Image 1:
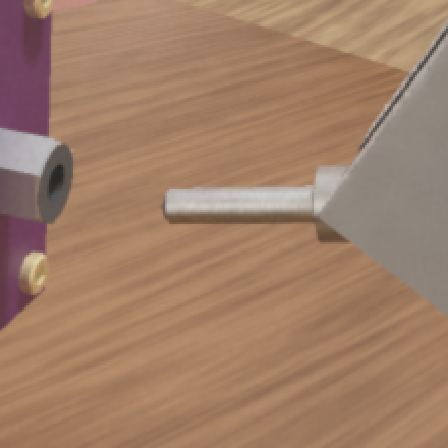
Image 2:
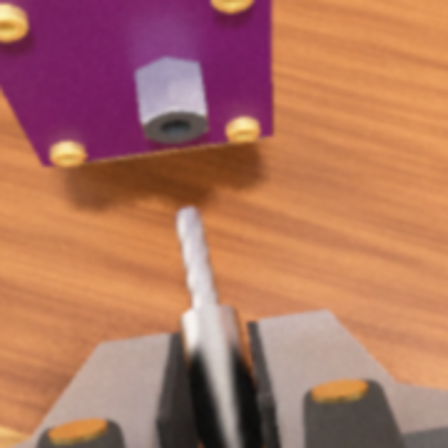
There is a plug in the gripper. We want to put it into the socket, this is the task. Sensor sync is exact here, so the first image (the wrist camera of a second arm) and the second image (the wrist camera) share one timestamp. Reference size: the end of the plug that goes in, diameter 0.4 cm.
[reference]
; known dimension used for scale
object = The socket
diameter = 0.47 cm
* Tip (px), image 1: (166, 206)
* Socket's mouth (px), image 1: (56, 183)
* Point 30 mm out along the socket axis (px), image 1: (301, 235)
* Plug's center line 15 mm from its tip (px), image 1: (294, 205)
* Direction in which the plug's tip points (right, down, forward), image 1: [-0.89, 0.03, 0.45]
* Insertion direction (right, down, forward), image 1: [-0.88, -0.18, 0.44]
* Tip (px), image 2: (187, 212)
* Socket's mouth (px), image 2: (175, 127)
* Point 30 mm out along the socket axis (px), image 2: (201, 317)
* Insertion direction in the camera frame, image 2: [-0.16, -0.94, 0.30]
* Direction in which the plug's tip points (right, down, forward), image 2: [-0.22, -0.85, 0.48]
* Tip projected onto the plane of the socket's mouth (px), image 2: (175, 127)
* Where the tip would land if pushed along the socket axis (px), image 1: (56, 183)

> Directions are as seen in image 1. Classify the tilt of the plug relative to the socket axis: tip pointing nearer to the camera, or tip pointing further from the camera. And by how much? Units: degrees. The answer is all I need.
Further, 1.8°

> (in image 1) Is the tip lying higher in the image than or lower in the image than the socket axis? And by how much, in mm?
0 mm

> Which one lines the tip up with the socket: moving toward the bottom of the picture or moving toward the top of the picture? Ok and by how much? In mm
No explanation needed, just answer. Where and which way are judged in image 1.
0 mm

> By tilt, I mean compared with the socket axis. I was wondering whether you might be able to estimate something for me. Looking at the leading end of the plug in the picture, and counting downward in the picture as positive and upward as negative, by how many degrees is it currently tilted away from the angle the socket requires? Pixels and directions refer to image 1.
+11.9°

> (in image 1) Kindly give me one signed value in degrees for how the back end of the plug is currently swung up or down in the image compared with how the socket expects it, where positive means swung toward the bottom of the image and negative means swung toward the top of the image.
-11.9°
